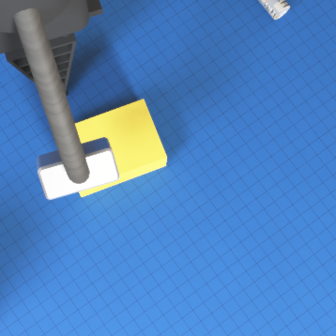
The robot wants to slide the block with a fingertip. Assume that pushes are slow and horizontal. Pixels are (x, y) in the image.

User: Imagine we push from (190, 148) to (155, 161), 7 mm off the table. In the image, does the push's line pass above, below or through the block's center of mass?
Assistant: Below it

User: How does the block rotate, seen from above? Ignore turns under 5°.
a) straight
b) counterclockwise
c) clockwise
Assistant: c
